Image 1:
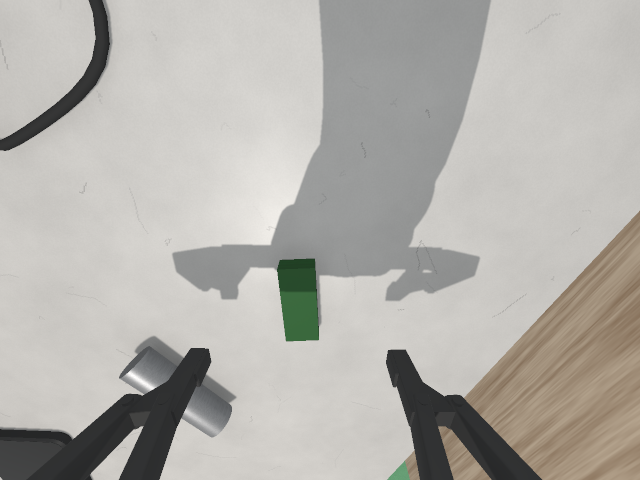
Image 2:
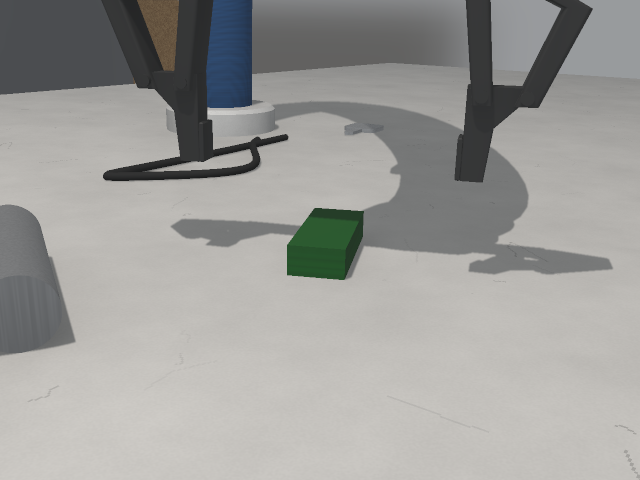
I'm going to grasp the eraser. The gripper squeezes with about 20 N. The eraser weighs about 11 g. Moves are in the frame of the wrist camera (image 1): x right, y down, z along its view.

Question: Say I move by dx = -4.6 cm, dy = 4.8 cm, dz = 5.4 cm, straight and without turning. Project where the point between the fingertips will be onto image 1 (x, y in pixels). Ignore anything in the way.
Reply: (243, 387)

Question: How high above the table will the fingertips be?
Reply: 0.7 cm

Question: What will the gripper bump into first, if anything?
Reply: The steel rod

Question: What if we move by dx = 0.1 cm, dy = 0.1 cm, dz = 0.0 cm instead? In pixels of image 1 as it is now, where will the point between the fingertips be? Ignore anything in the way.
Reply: (300, 357)
